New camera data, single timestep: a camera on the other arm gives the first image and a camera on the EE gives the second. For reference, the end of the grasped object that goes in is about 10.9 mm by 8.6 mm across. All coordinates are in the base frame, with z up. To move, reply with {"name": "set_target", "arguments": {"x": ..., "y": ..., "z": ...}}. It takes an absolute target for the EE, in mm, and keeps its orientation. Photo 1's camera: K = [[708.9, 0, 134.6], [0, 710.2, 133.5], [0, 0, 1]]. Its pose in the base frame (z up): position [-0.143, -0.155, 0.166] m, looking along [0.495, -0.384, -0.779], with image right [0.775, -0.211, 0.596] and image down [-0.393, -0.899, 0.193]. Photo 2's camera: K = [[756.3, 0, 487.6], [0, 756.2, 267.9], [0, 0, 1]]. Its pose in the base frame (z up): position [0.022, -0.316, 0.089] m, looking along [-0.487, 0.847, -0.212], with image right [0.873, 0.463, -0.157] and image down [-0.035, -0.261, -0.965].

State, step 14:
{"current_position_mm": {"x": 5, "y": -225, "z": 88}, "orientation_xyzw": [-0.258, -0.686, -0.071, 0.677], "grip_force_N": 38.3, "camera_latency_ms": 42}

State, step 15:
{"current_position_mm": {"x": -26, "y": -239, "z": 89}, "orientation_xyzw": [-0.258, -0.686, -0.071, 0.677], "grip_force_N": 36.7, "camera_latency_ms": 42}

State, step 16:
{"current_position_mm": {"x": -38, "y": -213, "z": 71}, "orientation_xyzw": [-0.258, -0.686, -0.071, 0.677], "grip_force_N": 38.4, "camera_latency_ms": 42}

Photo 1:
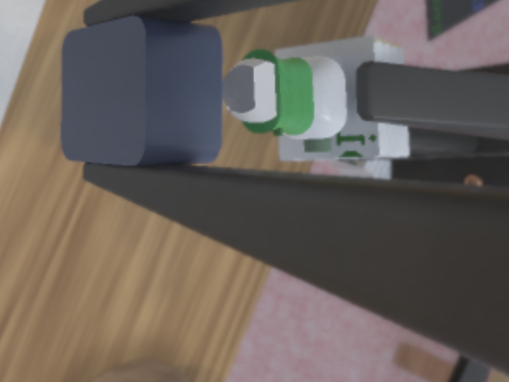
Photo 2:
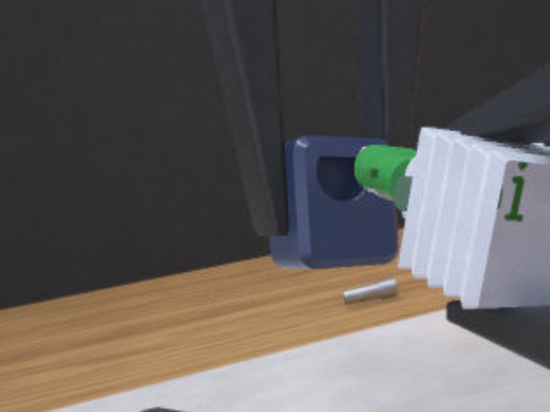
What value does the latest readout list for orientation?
[-0.258, -0.686, -0.071, 0.677]
